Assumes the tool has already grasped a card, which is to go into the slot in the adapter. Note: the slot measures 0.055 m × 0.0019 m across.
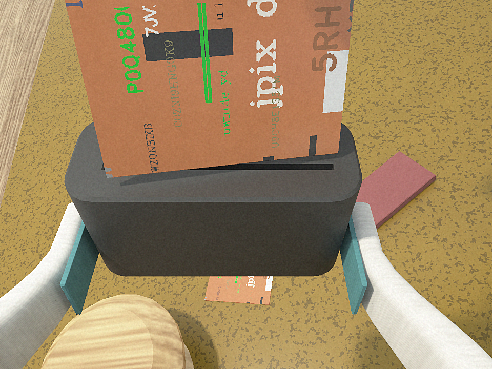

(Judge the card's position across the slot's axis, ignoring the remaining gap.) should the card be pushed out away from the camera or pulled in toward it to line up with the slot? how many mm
pushed out away from the camera, 1.9 mm
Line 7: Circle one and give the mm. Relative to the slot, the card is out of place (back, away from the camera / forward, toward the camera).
Forward, toward the camera, 1.9 mm
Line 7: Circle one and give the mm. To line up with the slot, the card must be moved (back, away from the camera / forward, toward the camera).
Back, away from the camera, 1.9 mm
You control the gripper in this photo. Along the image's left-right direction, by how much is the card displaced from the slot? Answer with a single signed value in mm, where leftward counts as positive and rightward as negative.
-1.7 mm
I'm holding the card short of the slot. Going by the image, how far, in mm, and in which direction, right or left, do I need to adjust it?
1.7 mm, left
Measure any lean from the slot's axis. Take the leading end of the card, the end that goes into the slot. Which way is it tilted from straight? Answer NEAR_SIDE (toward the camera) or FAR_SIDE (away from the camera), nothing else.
NEAR_SIDE
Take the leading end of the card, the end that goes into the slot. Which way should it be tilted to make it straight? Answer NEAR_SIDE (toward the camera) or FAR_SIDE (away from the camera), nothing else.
FAR_SIDE
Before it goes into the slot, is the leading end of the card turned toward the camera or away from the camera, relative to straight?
toward
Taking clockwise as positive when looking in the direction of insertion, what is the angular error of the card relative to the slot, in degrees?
-10.0°
